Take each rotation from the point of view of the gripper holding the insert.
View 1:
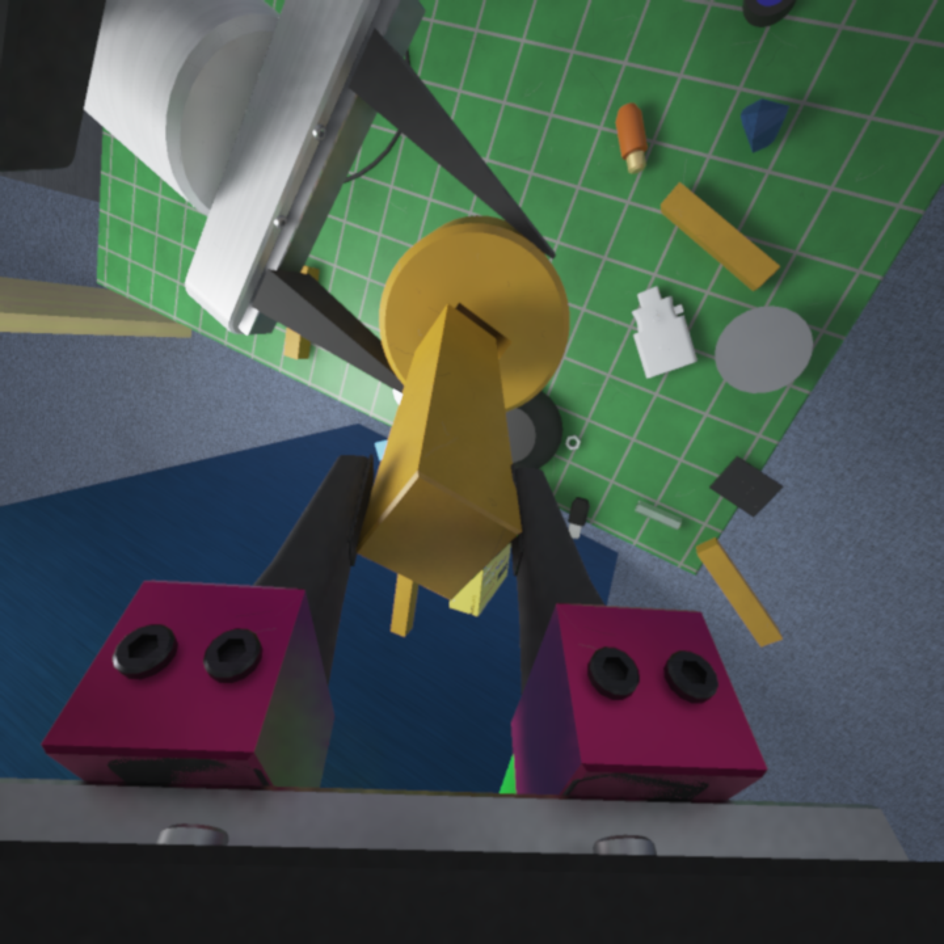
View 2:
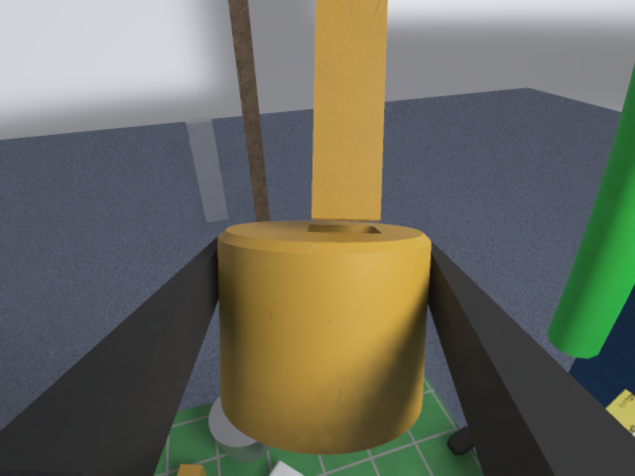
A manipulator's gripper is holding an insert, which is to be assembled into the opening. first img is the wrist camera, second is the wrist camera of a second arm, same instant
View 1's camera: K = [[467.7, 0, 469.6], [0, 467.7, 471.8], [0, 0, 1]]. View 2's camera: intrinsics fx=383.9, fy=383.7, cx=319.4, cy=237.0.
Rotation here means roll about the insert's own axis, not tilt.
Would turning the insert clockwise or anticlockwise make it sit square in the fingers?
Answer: Anticlockwise
